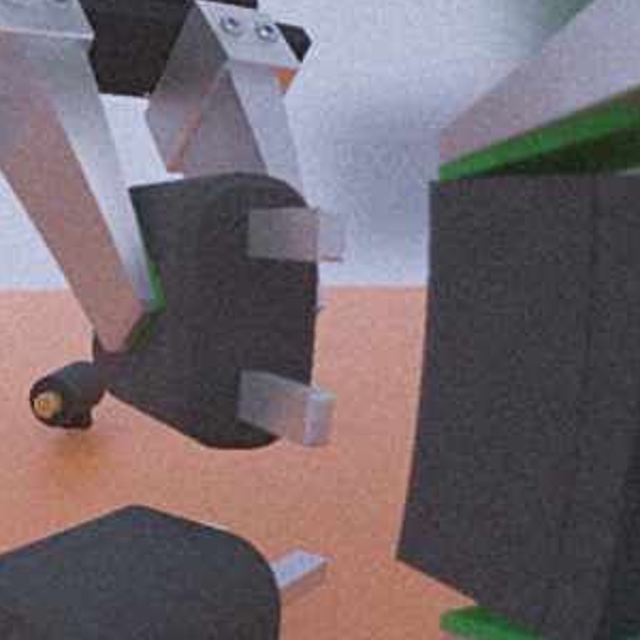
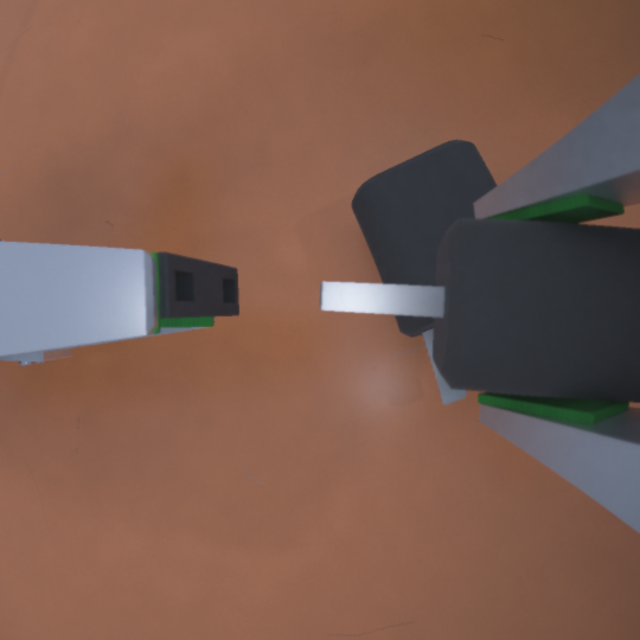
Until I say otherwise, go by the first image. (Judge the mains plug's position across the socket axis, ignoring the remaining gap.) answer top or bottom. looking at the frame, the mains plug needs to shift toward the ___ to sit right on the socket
bottom
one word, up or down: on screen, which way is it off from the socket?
up
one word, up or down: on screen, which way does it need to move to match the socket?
down
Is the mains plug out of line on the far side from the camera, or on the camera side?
On the far side from the camera, 2.5 mm.
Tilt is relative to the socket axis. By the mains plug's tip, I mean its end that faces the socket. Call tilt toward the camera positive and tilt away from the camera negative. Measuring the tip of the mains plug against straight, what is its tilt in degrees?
+5°
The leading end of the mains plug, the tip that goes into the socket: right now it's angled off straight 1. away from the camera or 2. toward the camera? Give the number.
2
